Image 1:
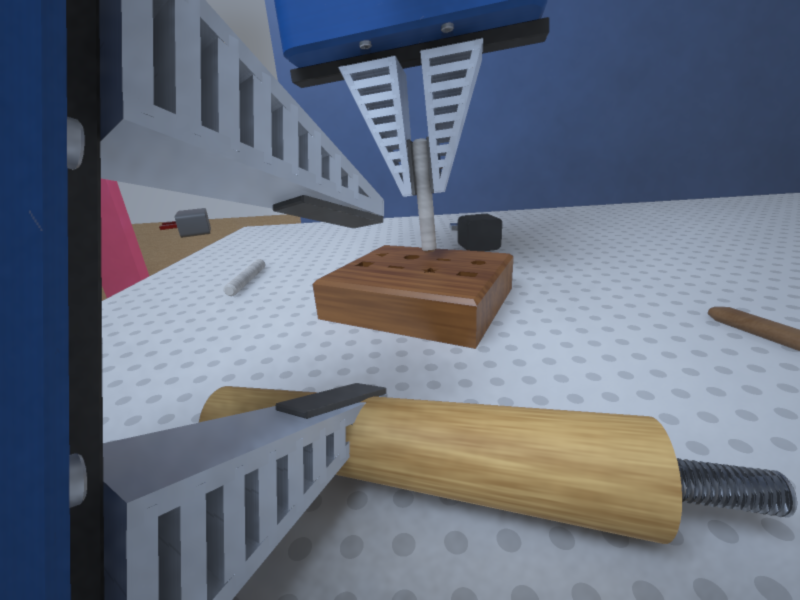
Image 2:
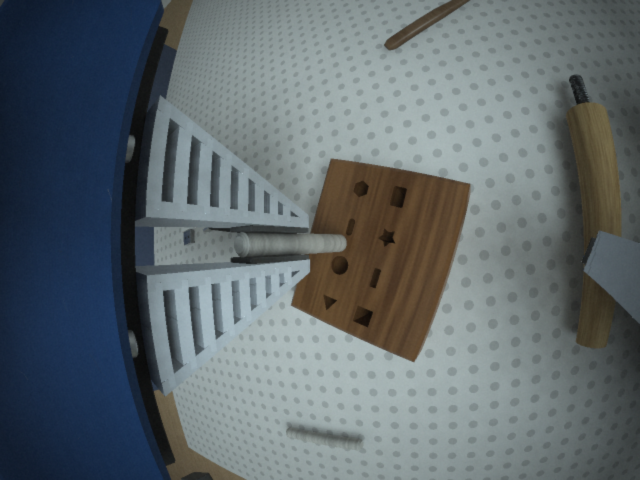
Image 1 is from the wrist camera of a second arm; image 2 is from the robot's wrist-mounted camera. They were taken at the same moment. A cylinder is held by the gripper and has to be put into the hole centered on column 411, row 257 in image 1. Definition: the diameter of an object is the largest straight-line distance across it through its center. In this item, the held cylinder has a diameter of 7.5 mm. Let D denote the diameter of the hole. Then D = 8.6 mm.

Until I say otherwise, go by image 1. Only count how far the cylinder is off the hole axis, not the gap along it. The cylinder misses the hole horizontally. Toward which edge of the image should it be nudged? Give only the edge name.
left

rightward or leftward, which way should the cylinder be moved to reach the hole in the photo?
leftward

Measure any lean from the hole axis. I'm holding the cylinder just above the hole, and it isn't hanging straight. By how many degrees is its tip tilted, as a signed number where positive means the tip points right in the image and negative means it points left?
3°

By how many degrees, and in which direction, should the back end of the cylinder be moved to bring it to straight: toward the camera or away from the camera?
7°, toward the camera

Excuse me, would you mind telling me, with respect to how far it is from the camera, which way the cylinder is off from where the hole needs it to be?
Too near the camera
